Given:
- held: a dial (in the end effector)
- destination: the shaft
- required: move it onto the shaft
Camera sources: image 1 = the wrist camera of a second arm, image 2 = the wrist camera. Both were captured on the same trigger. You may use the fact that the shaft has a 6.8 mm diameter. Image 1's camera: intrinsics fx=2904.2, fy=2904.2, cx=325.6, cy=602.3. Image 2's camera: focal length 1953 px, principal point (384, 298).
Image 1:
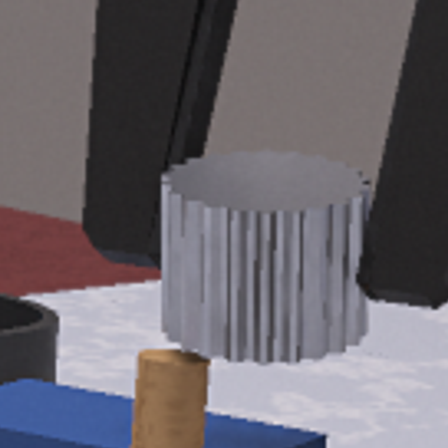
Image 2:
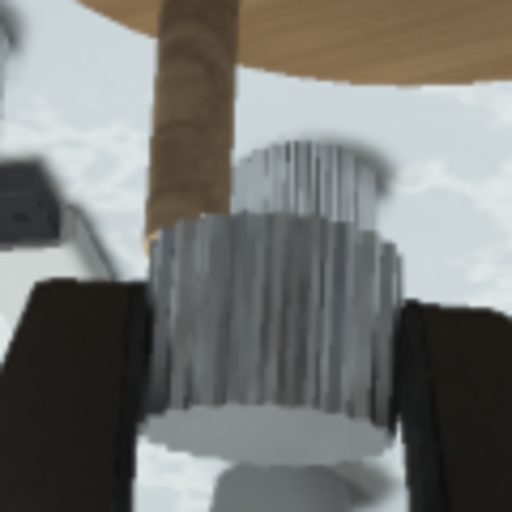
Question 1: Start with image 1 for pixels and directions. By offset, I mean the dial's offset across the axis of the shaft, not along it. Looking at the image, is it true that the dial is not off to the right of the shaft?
No

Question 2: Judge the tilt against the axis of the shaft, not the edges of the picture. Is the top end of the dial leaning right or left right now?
Left

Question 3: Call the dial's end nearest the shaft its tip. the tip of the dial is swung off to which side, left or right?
right

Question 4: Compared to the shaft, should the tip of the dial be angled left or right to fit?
Left.

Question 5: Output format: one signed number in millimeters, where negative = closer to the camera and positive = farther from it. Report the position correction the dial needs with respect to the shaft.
-3

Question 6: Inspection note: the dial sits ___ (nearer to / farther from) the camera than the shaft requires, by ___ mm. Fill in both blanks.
Farther from, 3 mm

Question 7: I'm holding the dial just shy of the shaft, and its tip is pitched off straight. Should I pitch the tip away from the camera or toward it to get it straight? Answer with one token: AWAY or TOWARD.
TOWARD
